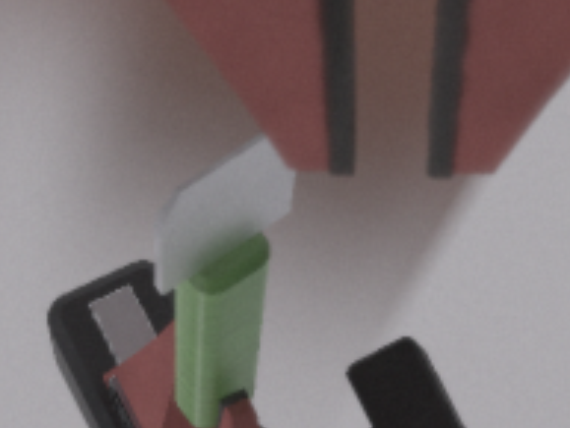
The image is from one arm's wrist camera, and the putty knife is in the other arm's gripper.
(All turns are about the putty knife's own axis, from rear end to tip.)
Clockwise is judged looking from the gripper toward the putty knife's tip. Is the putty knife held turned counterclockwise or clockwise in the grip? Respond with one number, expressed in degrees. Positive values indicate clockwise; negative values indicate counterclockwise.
9

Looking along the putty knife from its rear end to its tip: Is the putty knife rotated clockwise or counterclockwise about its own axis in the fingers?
clockwise

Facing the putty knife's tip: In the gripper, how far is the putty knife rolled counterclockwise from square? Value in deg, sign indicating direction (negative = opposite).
9

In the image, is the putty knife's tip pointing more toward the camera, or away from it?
toward
